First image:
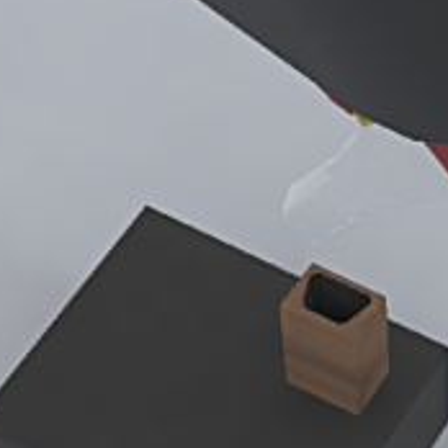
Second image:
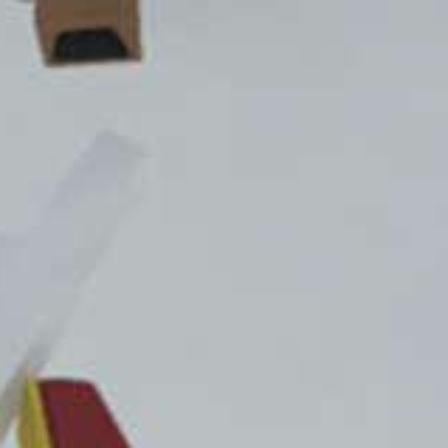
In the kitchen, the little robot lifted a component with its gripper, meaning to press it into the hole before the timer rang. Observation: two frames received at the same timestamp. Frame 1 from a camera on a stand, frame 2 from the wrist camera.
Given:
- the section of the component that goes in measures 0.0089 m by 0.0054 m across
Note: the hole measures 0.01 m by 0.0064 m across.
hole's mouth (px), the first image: (333, 299)
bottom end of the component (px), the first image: (305, 218)
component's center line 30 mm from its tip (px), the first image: (404, 153)
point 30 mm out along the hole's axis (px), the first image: (325, 175)
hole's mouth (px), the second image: (88, 45)
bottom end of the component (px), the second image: (127, 150)
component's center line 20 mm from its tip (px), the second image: (31, 278)
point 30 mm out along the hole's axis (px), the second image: (89, 249)
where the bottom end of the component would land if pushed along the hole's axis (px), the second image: (124, 46)
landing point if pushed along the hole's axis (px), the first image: (310, 283)
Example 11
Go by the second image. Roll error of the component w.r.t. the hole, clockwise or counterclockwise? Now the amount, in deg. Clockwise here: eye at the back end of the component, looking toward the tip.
counterclockwise, 1 degree
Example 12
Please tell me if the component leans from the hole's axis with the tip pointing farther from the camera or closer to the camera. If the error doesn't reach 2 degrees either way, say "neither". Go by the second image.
closer
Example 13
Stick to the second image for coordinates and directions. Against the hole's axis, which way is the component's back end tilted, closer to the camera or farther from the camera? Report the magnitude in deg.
farther, 4 degrees
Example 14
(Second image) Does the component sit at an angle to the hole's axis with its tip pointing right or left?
right
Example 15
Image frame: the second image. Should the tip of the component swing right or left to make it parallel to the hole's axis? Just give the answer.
left
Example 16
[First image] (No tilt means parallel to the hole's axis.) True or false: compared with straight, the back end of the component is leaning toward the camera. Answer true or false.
true
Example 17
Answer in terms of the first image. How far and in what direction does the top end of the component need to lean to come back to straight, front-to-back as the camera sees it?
20° away from the camera
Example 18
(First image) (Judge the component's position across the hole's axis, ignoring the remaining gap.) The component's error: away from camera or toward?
Away from the camera.
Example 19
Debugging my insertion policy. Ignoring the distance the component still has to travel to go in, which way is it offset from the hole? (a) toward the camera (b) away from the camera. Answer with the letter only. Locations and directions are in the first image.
b
